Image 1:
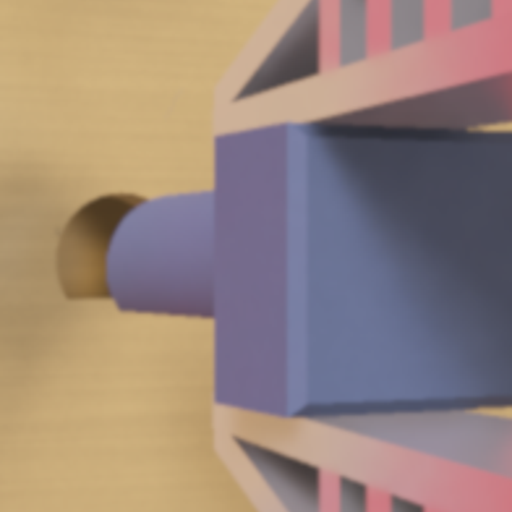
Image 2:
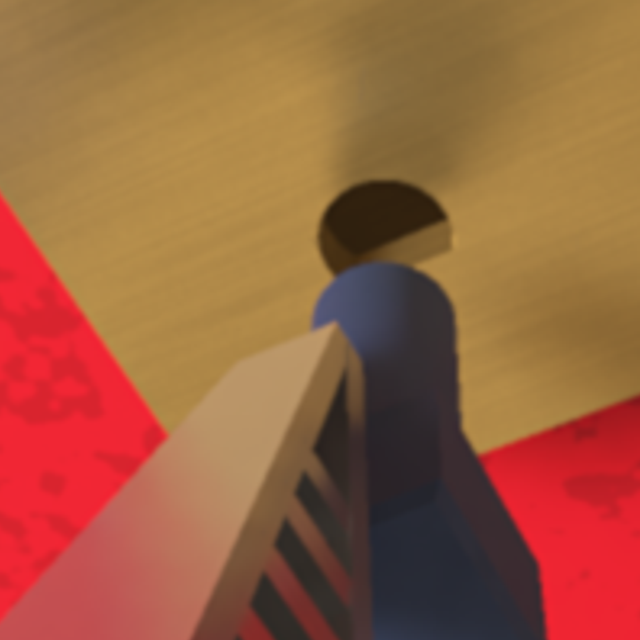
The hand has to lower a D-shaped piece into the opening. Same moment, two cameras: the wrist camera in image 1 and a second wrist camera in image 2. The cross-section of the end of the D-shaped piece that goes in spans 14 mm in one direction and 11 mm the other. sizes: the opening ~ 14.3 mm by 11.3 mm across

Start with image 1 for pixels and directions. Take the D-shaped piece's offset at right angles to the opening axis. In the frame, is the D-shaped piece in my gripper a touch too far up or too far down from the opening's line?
down
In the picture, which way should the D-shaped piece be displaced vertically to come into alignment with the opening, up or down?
Up
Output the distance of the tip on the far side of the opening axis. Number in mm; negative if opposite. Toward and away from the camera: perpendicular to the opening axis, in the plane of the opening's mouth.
0.2
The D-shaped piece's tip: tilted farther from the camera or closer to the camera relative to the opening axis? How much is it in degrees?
2° closer
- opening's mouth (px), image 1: [122, 260]
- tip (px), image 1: [176, 268]
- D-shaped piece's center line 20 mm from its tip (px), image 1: [267, 268]
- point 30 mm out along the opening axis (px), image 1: [228, 261]
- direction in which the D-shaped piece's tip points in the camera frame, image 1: [-0.41, 0.00, 0.91]
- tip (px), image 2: [384, 325]
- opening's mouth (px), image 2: [385, 239]
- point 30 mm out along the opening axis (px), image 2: [372, 401]
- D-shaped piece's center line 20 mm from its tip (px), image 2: [382, 441]
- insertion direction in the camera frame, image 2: [0.01, -0.55, 0.84]
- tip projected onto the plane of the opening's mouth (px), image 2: [390, 244]
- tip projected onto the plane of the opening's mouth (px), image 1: [124, 267]
